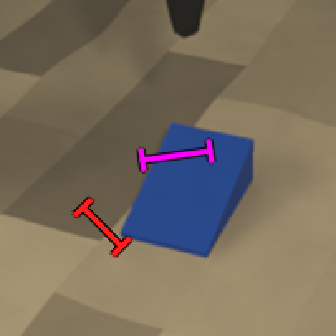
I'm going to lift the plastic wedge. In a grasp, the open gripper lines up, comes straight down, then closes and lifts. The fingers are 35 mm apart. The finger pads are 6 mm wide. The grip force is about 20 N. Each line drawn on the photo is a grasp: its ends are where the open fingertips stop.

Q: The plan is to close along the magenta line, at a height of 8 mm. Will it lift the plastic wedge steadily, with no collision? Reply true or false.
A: false
